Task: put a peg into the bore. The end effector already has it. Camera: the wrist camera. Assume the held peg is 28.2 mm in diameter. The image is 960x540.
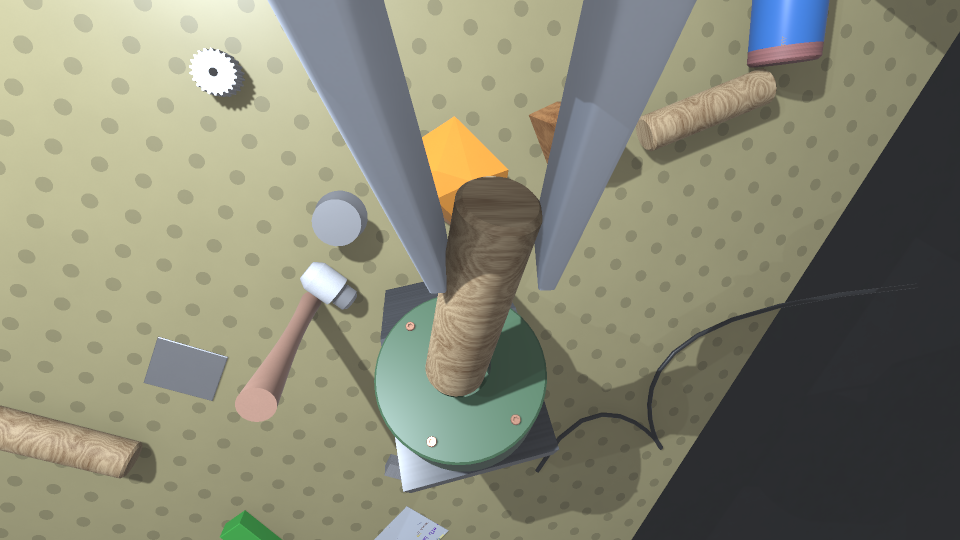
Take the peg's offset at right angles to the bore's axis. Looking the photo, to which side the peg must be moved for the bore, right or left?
Right

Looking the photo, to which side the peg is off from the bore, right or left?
Left

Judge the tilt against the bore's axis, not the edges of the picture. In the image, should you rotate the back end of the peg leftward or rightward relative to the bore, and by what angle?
Leftward, 14°

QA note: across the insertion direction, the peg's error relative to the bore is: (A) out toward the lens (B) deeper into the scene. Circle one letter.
A

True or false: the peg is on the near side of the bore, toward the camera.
True

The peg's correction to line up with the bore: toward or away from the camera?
Away

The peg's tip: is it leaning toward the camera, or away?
toward
